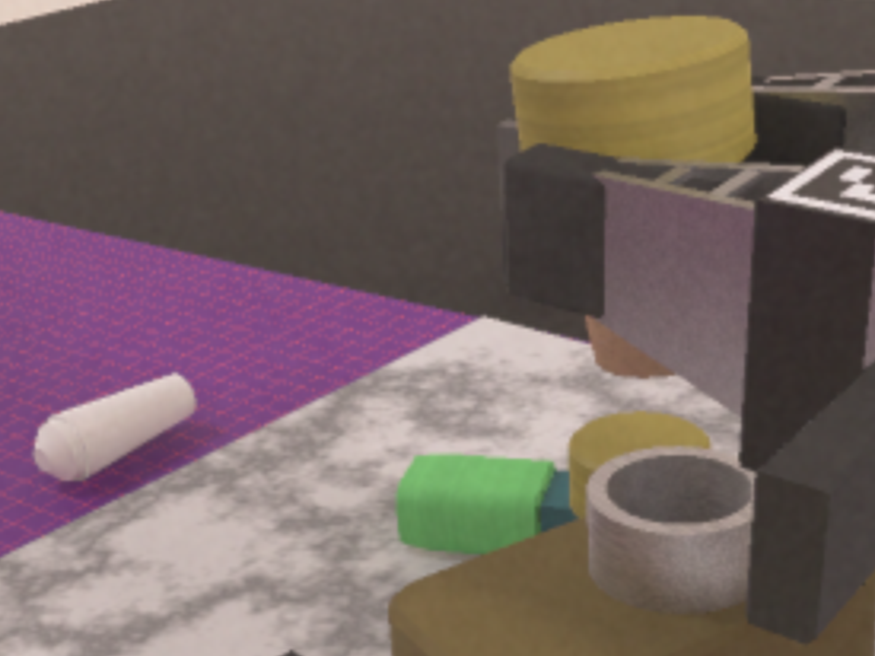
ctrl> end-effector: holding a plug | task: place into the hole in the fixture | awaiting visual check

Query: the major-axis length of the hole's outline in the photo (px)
147
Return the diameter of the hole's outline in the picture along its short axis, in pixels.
69
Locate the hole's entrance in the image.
x=678, y=488
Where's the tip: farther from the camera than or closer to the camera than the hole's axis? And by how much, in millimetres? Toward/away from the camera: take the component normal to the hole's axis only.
10.9 mm closer
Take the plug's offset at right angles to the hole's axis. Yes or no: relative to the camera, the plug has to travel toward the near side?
No
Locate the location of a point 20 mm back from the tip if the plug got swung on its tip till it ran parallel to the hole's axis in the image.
x=658, y=205
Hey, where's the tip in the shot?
x=657, y=352
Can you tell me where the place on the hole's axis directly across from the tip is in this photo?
x=680, y=320
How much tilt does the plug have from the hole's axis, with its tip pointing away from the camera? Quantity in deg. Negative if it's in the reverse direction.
0
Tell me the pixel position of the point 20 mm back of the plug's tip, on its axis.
x=643, y=206
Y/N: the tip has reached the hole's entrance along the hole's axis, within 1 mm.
No
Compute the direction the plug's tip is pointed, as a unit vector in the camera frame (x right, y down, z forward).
[0.16, 0.89, 0.42]
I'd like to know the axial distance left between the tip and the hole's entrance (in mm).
26.3
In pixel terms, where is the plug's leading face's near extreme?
x=657, y=377
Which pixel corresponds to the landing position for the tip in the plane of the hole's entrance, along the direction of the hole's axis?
x=657, y=525
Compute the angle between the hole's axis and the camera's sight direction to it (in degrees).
61
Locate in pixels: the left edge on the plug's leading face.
x=595, y=357
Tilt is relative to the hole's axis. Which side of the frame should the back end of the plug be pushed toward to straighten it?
Right
